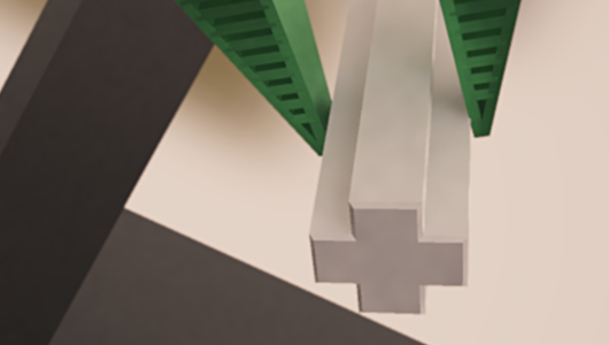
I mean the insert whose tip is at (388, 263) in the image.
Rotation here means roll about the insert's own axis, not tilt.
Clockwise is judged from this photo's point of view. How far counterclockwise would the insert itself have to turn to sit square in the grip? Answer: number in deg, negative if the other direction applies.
10
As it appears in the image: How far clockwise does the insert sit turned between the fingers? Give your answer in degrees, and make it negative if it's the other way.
10
